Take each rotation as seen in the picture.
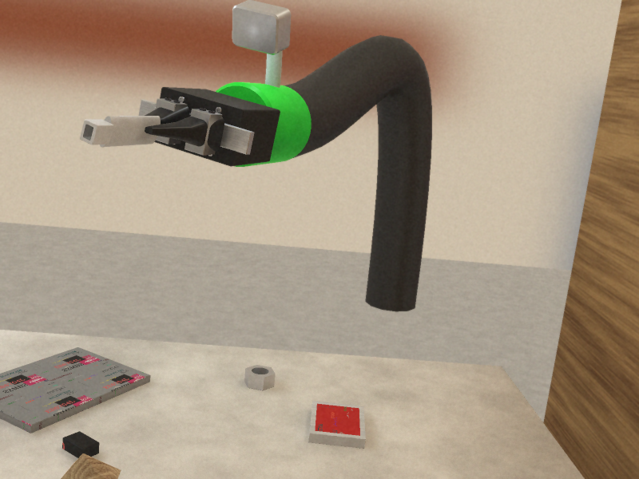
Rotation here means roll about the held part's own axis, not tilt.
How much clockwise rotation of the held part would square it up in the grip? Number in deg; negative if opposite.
-6.8
